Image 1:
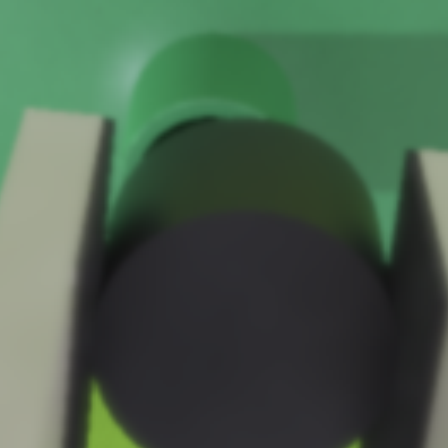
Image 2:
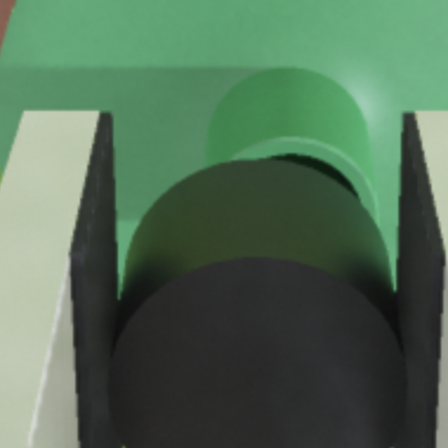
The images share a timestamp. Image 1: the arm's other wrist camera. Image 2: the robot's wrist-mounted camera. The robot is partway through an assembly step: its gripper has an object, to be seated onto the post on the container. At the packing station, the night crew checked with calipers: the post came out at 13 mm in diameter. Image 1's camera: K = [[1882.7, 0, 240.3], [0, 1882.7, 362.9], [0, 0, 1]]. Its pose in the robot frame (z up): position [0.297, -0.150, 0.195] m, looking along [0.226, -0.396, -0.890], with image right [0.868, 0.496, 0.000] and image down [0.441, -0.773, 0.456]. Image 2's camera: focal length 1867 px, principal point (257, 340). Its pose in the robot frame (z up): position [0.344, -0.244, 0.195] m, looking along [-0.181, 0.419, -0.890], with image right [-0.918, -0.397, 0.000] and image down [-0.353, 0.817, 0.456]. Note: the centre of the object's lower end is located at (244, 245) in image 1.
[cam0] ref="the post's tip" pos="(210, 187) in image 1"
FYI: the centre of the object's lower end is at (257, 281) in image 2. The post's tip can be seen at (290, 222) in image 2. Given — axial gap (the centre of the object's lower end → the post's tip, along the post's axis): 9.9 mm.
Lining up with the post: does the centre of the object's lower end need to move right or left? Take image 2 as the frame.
right
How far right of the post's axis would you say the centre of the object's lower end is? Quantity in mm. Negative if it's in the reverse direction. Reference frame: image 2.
-2.4
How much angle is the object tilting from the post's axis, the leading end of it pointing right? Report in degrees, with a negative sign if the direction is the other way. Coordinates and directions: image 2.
0
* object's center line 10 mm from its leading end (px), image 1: (244, 310)
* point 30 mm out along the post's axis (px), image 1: (202, 383)
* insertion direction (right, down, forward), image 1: [0.00, -0.46, 0.89]
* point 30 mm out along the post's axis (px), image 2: (298, 427)
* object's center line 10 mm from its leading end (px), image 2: (257, 349)
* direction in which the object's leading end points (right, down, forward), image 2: [0.00, -0.46, 0.89]
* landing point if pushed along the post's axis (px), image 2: (257, 223)
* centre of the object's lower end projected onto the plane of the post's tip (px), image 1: (243, 189)
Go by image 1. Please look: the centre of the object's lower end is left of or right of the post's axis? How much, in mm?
2.4 mm right
